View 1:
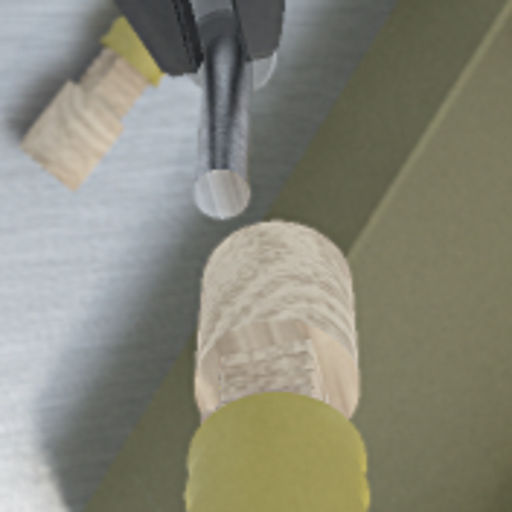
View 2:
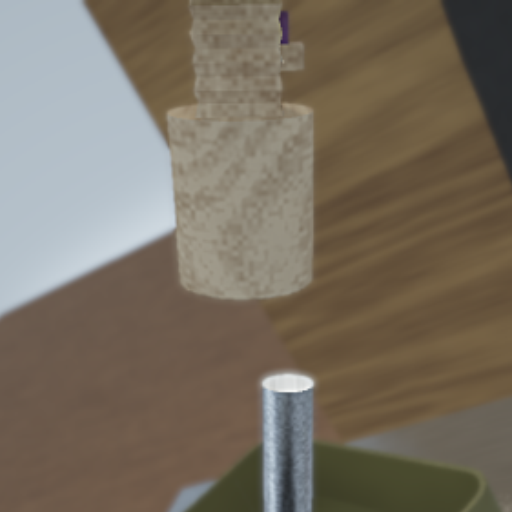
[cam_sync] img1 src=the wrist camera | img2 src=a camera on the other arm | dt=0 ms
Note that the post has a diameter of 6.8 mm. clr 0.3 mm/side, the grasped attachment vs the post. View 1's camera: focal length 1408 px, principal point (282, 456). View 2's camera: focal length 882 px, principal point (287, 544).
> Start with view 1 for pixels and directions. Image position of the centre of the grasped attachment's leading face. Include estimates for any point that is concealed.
(277, 286)
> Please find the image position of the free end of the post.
(221, 194)
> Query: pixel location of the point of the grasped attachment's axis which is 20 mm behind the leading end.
(277, 389)
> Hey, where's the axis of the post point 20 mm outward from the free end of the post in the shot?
(216, 291)
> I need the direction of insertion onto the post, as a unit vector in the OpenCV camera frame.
[0.00, -0.67, 0.74]
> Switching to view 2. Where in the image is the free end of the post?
(287, 383)
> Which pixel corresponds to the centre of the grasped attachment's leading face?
(246, 280)
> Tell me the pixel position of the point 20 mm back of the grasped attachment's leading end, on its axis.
(240, 111)
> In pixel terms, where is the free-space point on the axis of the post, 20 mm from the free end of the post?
(287, 224)
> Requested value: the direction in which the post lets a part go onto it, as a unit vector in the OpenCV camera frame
[0.00, 0.86, 0.51]
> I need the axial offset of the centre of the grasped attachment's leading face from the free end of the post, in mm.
11.9
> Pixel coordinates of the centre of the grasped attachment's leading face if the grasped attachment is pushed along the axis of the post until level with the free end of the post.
(248, 367)
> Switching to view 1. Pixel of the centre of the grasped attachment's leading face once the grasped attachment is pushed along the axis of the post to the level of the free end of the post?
(277, 229)
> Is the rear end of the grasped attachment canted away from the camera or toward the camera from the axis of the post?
Toward
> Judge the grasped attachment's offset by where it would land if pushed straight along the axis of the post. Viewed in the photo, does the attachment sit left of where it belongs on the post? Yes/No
No
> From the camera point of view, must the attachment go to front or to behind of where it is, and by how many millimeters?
To front, 4.7 mm
